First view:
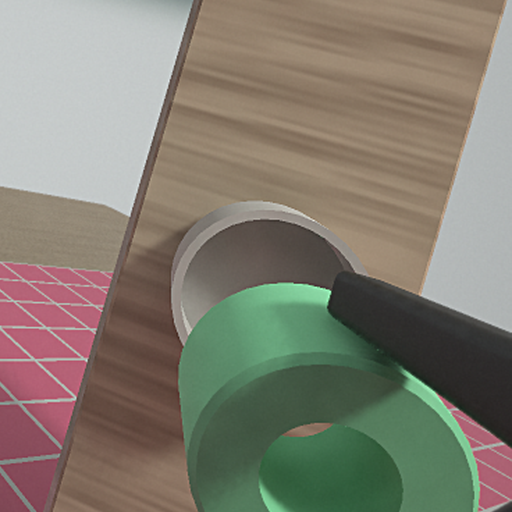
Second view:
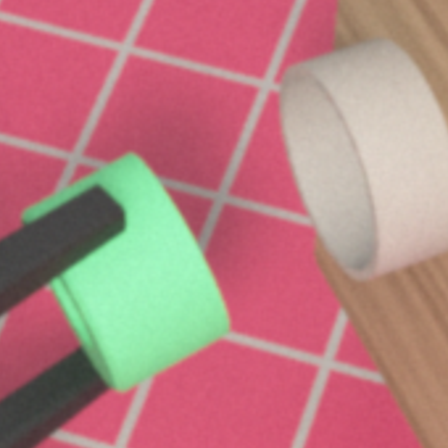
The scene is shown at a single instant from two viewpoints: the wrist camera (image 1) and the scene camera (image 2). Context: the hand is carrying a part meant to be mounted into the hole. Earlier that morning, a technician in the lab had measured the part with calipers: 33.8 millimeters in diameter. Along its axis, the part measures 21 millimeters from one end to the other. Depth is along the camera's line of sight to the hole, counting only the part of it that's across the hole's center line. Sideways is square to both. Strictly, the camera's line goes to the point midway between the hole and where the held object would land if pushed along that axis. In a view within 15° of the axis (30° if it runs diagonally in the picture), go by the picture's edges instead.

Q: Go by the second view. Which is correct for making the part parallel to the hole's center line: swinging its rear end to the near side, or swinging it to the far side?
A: Near side

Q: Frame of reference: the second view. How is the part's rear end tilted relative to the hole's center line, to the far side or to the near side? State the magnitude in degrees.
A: 6 degrees to the far side

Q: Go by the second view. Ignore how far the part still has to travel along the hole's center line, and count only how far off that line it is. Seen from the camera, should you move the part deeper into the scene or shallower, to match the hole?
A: Shallower

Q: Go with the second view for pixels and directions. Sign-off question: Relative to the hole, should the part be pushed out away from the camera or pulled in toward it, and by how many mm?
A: In toward the camera, 4.2 mm

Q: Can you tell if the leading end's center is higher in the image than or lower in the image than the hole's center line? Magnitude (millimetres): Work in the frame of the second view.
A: 3.0 mm lower

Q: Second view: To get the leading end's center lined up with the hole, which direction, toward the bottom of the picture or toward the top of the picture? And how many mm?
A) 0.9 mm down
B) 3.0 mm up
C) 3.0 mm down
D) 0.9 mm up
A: B
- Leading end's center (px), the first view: (290, 387)
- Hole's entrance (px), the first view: (271, 307)
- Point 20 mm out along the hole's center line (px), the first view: (290, 340)
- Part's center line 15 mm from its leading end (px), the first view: (316, 453)
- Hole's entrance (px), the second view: (327, 173)
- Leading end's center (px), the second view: (178, 243)
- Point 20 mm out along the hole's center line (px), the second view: (217, 210)
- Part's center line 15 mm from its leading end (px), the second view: (98, 287)
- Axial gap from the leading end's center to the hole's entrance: 27.0 mm
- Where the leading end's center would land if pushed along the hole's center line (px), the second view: (326, 192)
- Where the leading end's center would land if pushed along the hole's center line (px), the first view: (264, 332)

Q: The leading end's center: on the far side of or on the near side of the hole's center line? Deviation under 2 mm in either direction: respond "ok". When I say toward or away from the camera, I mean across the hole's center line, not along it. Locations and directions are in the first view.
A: Far side

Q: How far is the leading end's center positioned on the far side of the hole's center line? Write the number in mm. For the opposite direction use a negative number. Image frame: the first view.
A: 3.8
